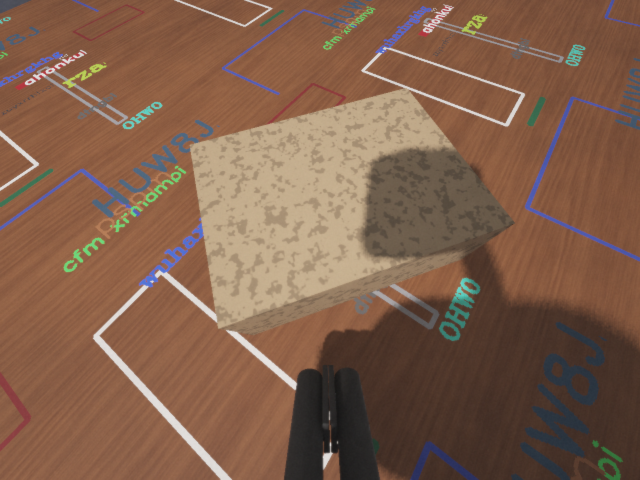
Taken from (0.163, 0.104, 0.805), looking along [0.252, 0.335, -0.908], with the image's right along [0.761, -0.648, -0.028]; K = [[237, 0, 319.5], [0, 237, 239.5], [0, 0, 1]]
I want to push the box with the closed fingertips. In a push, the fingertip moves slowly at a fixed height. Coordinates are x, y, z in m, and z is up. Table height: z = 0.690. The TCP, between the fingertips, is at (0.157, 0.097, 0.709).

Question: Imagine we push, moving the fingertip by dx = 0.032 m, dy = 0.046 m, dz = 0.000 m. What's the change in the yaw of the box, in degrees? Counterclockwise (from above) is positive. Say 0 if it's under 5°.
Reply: -14

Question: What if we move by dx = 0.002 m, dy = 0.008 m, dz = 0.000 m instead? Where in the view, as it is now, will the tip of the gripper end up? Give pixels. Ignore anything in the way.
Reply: (318, 351)

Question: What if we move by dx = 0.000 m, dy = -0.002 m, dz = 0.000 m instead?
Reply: (331, 380)

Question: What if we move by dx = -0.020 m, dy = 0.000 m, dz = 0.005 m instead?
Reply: (281, 424)

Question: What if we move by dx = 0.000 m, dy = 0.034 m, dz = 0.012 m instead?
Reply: (265, 296)
